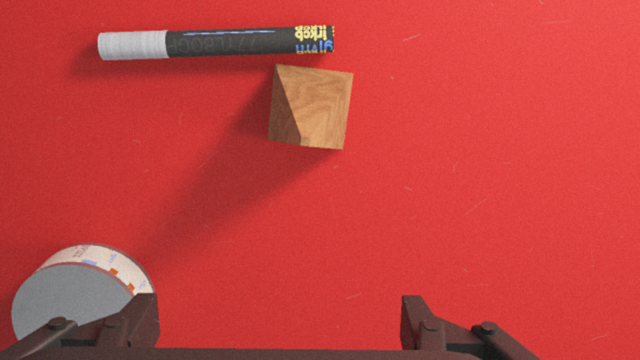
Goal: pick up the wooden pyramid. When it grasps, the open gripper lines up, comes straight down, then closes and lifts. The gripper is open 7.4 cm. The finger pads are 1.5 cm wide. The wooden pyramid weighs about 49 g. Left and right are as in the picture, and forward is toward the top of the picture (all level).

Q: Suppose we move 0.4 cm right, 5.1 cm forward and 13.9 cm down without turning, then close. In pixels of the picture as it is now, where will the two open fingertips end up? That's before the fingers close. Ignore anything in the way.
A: (233, 82) and (378, 83)

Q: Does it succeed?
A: No.

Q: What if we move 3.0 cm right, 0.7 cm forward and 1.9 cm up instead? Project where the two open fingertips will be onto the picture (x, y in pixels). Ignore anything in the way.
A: (247, 330) and (521, 333)

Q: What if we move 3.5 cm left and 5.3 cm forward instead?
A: (19, 144) and (284, 146)

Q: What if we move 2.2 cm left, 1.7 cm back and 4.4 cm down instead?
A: (135, 292) and (326, 294)

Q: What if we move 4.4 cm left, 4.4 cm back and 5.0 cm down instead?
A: (93, 343) and (273, 345)
